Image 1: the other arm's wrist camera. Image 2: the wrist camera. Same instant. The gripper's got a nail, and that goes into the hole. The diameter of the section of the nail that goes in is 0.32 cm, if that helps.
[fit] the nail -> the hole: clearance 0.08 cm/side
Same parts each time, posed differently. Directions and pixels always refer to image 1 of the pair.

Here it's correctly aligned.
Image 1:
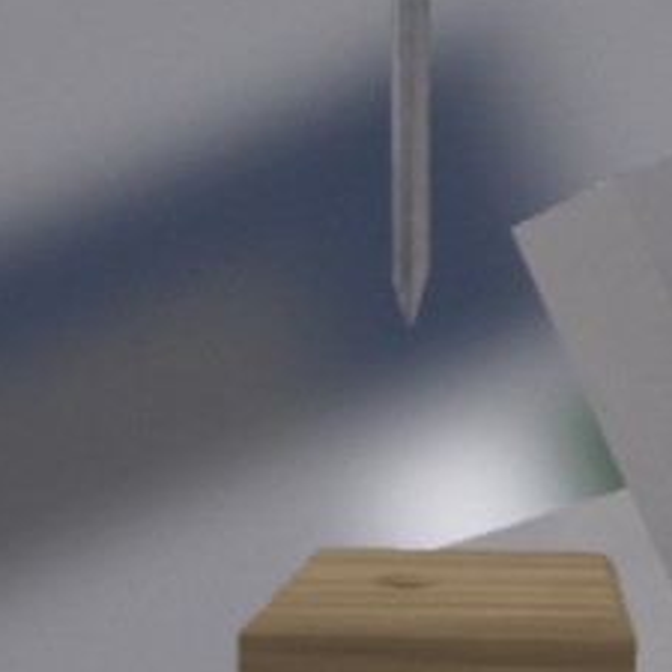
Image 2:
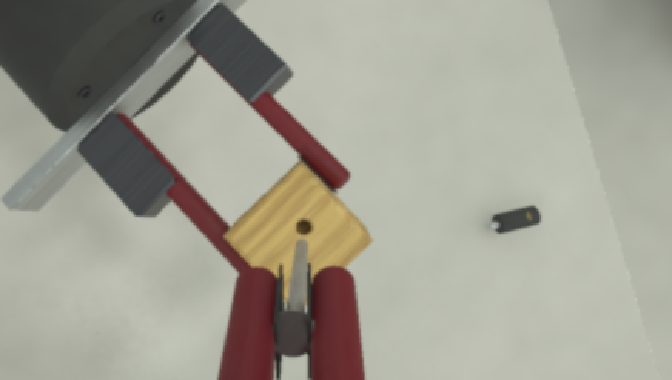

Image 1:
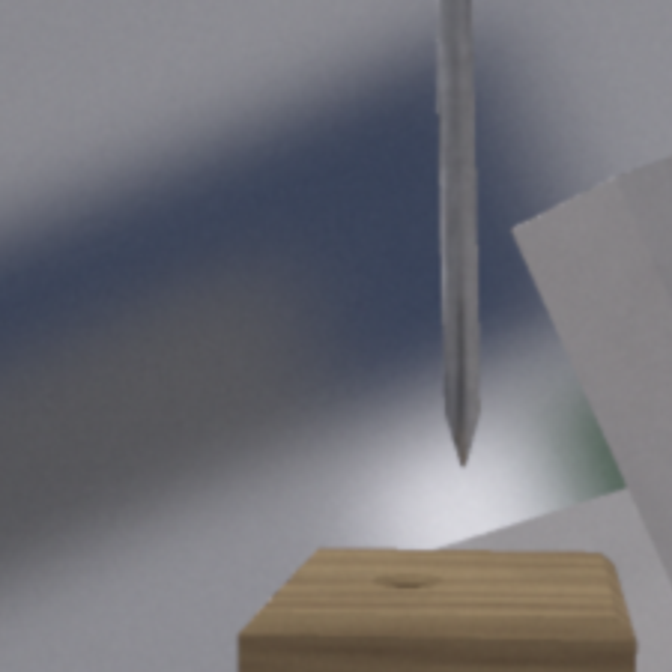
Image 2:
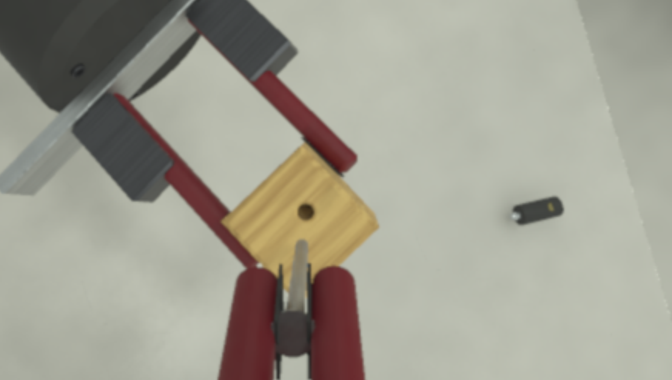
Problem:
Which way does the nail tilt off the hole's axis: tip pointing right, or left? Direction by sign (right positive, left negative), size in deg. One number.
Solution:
2
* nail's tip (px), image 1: [463, 466]
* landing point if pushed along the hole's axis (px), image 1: [462, 572]
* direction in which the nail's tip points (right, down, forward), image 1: [0.02, 1.00, 0.06]
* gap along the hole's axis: 9.6 mm

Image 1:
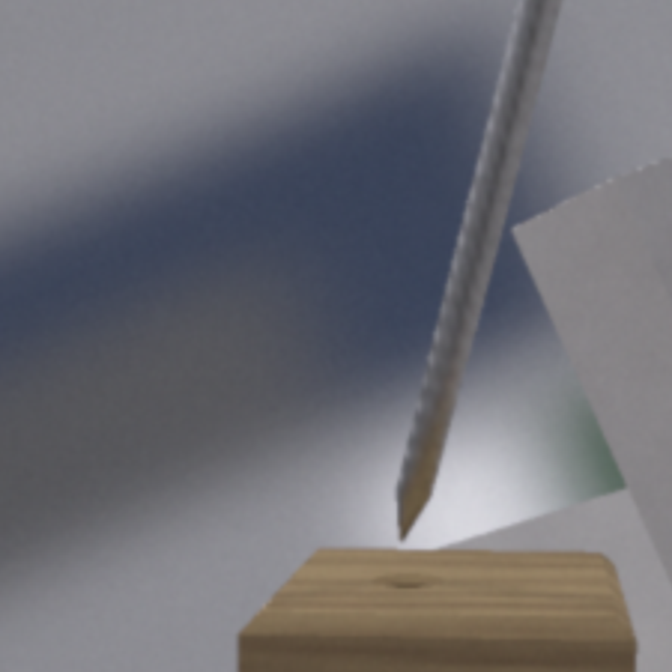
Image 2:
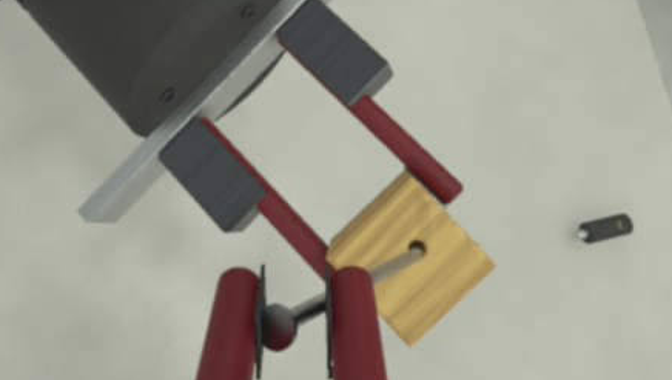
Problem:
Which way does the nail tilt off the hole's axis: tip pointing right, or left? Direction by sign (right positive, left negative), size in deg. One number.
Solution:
-13
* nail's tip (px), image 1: [401, 540]
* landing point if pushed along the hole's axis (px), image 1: [401, 579]
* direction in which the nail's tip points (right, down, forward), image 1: [-0.25, 0.90, 0.35]
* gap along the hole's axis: 3.5 mm
